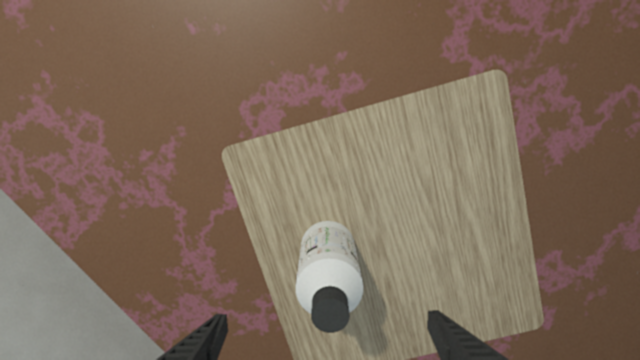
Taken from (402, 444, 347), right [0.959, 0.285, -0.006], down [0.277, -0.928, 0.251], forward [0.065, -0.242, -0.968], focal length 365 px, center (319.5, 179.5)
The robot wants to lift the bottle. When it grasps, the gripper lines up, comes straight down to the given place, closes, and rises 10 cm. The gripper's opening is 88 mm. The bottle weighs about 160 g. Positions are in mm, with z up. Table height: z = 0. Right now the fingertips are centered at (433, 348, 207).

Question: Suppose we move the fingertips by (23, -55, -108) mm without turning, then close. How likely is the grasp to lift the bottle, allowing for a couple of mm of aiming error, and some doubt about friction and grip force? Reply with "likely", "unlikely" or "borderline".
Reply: likely
